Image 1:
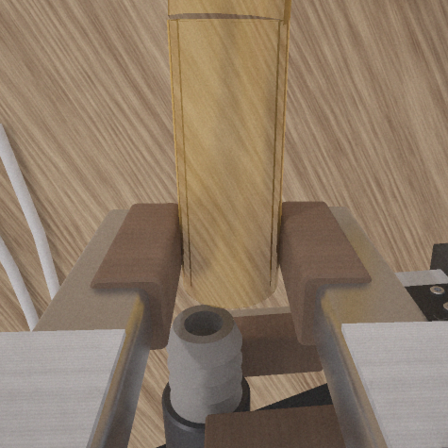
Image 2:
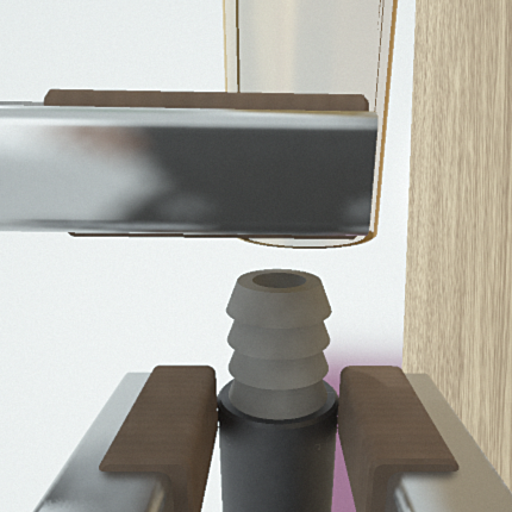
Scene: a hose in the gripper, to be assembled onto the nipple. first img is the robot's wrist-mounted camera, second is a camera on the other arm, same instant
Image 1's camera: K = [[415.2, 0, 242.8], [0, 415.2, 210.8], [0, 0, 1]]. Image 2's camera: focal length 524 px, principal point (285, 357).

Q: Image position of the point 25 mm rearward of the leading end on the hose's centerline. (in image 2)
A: (308, 26)
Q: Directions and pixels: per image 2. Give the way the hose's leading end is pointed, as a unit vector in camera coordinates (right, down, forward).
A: [-0.02, 0.91, 0.42]
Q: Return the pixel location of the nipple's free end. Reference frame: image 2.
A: (279, 279)
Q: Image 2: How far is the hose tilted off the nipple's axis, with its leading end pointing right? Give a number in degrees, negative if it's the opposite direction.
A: 0.0
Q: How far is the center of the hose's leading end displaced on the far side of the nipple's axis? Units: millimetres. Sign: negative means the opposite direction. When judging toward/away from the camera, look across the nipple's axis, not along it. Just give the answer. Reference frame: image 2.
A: -6.0
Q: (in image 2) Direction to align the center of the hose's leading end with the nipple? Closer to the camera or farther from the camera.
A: farther
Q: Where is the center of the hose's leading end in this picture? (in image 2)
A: (302, 232)
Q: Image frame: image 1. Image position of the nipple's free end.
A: (203, 322)
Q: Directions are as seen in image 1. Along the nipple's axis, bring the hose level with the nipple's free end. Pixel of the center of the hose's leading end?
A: (231, 313)
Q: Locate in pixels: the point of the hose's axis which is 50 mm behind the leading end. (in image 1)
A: (228, 35)
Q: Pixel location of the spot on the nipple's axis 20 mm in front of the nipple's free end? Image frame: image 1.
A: (200, 242)
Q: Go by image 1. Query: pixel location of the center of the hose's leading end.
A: (230, 280)
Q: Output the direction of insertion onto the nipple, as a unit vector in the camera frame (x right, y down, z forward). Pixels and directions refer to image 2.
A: [-0.02, 0.91, 0.42]
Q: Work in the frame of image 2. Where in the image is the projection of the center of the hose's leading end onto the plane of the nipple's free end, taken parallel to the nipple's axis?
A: (301, 291)
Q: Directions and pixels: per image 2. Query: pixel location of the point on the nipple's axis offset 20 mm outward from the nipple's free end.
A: (280, 145)
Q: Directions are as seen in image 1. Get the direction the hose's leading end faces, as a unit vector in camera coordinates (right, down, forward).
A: [0.00, 0.92, 0.40]
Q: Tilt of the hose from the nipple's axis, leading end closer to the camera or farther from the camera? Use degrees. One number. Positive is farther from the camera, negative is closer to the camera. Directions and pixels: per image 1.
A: 0.0
